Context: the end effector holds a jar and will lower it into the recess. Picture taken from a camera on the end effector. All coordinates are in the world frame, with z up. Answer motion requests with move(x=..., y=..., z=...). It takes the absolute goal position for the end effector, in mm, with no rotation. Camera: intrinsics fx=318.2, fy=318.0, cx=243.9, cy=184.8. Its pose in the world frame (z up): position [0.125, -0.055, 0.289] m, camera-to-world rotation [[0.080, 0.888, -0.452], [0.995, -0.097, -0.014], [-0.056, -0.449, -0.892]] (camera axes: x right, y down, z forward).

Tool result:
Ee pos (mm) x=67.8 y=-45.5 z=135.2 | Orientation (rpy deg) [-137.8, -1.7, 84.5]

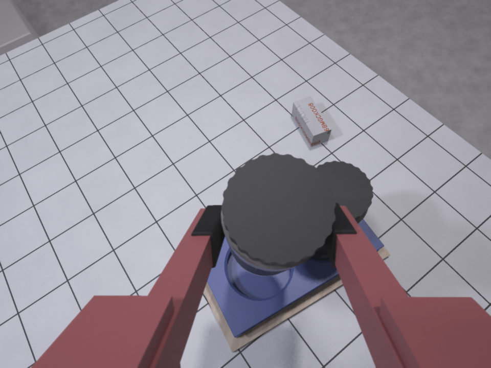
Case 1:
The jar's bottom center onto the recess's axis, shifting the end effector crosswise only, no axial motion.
move(x=68.0, y=-50.2, z=135.2)
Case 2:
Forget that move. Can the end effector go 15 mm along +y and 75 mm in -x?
move(x=-7.2, y=-30.5, z=135.2)
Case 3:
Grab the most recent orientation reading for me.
[-137.8, -1.7, 84.5]
